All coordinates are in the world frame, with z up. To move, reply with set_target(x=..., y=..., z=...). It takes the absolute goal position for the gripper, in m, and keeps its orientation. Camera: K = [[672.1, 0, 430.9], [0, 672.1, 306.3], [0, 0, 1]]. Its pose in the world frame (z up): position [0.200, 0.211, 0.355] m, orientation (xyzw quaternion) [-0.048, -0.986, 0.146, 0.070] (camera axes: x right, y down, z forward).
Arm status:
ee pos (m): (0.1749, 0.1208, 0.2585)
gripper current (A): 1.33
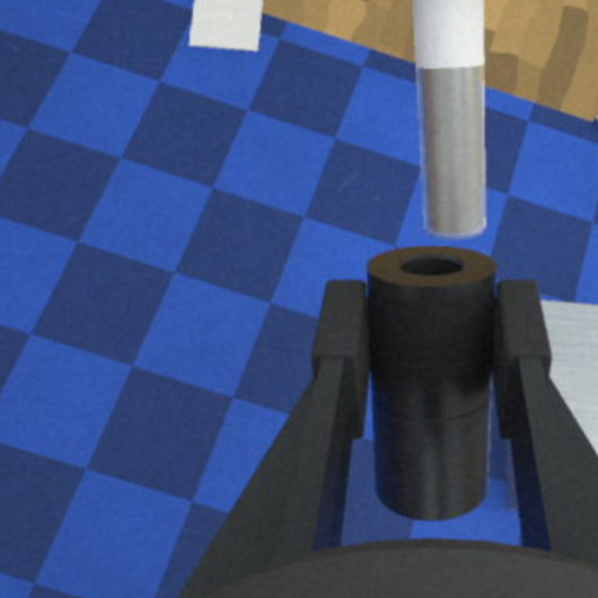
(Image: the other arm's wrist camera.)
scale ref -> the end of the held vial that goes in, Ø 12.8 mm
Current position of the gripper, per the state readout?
(0.1749, 0.1208, 0.2585)
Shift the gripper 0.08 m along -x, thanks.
set_target(x=0.0949, y=0.1208, z=0.2585)
